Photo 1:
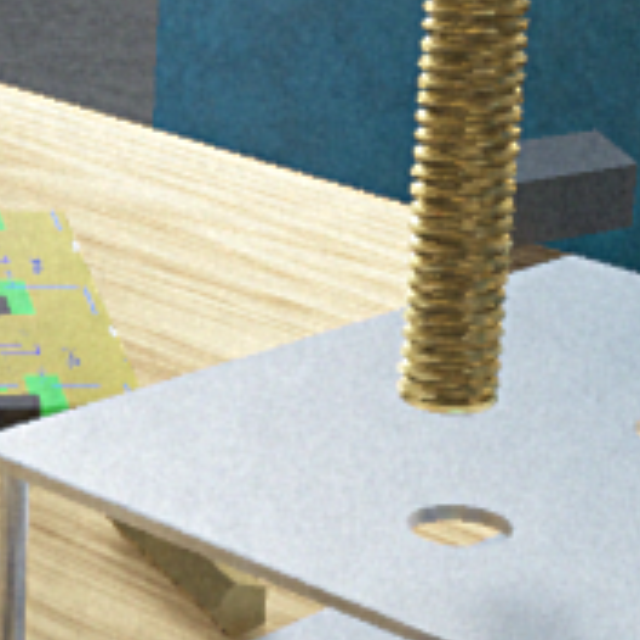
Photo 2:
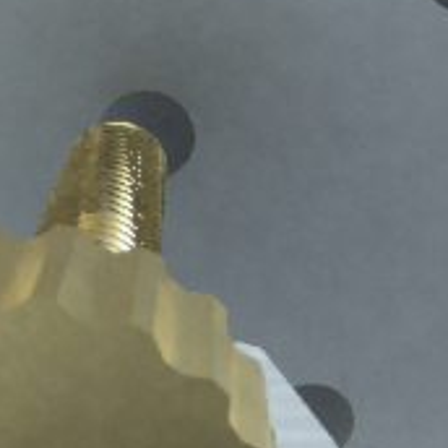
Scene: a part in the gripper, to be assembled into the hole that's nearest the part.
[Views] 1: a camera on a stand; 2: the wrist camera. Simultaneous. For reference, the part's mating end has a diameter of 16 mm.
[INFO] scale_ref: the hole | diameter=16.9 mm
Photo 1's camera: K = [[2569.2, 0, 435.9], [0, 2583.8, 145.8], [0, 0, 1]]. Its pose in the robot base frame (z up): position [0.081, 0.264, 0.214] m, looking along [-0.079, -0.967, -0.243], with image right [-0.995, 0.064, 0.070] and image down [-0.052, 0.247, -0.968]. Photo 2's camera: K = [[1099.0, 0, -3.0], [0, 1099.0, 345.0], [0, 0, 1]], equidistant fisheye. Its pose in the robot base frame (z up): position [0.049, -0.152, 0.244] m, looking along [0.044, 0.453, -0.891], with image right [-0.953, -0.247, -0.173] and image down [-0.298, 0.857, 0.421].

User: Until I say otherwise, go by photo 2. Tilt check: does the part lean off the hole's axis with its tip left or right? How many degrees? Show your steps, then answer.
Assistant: Tip at (117, 169)
50 mm back along its center line: (85, 291)
If it were straight, that would be at (85, 291)
The difference has a component of 0.0 px right
At about 8.98 px/mm, that's 0.0 / 8.98 = 0.0 mm
Its tail end leans asin(0.0 / 50) = 0° that way
Final answer: 0°
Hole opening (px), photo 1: (459, 525)
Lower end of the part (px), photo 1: (447, 398)
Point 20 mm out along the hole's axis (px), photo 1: (469, 402)
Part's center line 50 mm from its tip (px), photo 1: (471, 77)
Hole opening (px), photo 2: (145, 138)
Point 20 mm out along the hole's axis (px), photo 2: (139, 170)
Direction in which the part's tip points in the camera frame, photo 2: [0.17, -0.42, 0.89]
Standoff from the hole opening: 20.8 mm
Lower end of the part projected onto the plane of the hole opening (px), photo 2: (126, 136)
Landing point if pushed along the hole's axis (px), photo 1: (438, 526)
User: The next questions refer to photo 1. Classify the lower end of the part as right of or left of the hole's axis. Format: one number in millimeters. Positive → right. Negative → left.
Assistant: -3.3
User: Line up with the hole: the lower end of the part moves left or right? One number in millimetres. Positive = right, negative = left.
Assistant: 3.3
